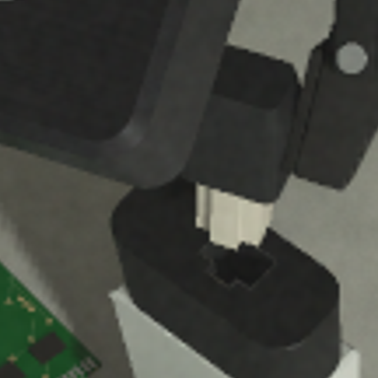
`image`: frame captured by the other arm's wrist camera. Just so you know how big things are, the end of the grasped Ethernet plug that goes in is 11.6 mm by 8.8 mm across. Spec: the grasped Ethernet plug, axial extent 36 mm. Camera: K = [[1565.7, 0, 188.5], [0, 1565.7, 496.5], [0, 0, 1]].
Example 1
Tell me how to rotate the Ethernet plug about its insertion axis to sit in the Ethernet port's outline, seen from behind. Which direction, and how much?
Clockwise, 20.4 degrees

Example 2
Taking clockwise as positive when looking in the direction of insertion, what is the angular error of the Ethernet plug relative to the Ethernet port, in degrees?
-20.4°

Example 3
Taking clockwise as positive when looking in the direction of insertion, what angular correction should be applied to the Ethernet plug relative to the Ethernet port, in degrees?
20.4°

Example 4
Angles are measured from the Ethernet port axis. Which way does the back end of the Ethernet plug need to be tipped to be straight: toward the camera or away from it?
The back end needs to be tipped toward the camera.

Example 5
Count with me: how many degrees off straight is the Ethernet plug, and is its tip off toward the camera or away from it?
7.1 degrees, toward the camera.

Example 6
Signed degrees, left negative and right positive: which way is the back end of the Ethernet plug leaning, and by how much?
+7.7°
